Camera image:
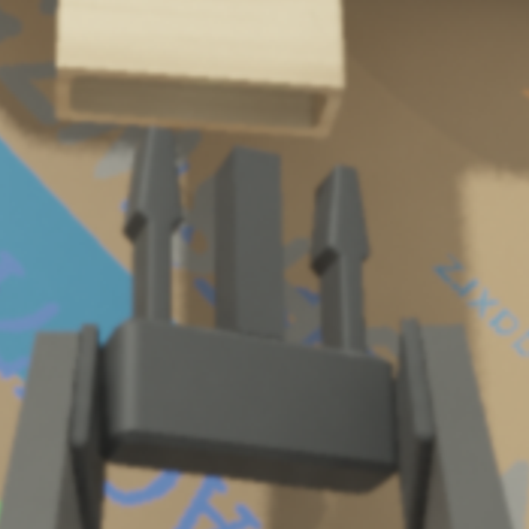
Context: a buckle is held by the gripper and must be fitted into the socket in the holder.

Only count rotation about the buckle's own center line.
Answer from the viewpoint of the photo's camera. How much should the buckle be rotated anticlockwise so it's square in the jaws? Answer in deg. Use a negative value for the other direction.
22
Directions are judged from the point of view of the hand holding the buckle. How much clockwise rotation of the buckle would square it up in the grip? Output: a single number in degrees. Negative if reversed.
-22
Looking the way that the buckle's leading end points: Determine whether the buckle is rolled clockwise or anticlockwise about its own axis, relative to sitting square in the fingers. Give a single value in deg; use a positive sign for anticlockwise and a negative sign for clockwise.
-22
